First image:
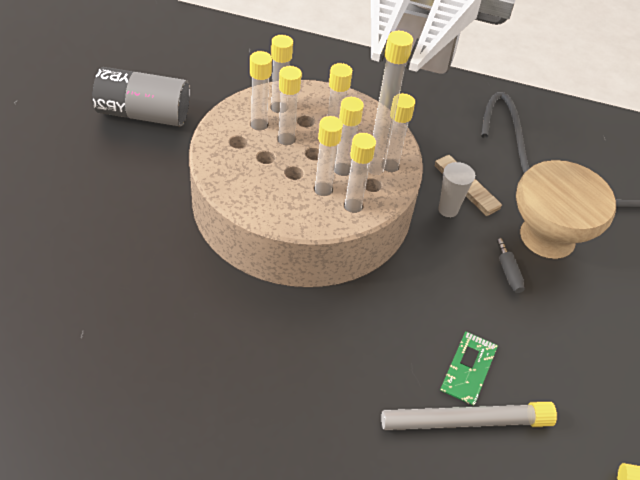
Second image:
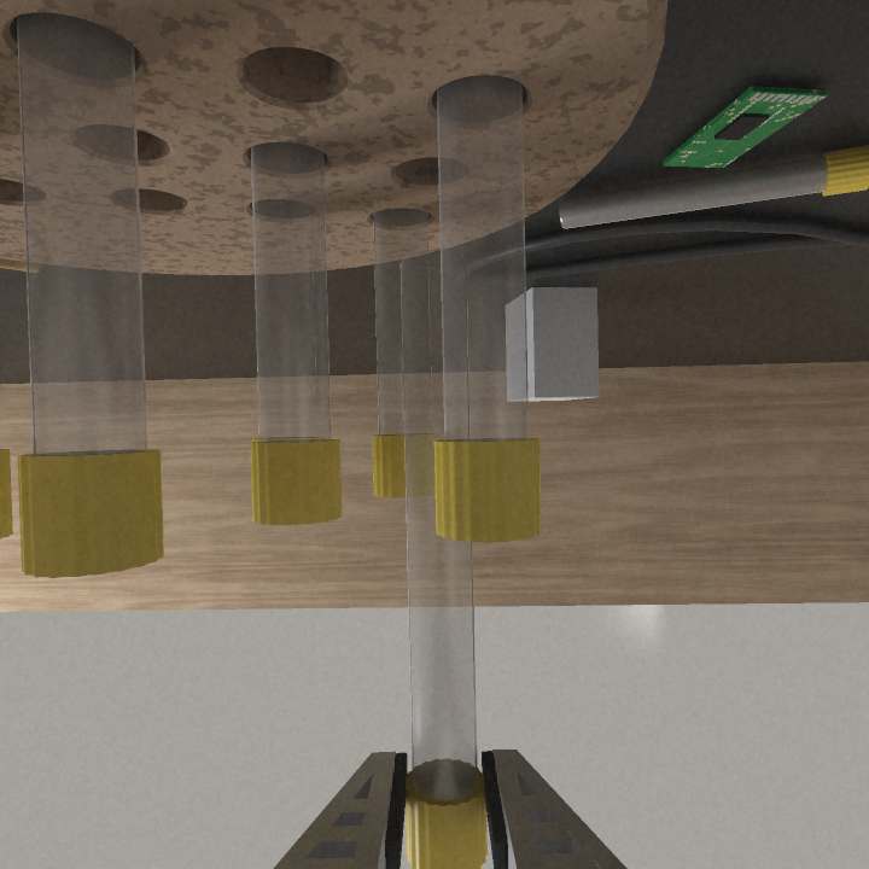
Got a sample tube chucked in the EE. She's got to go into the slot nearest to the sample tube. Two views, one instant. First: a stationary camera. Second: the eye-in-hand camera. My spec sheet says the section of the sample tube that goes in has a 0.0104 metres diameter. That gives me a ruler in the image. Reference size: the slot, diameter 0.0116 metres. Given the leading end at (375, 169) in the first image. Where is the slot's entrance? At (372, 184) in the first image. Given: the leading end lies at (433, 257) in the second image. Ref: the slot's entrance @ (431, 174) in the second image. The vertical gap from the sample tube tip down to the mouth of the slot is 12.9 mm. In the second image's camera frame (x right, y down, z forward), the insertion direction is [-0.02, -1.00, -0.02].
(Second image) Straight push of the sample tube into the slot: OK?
Yes. It's lined up and straight, so guide it straight in.
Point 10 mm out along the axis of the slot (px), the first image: (374, 173)
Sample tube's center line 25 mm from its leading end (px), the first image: (381, 138)
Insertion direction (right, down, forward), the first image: [-0.08, 0.64, 0.77]
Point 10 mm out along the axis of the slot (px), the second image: (432, 239)
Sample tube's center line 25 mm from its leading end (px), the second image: (436, 417)
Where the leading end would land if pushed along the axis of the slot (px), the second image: (431, 174)
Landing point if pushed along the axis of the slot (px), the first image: (372, 184)
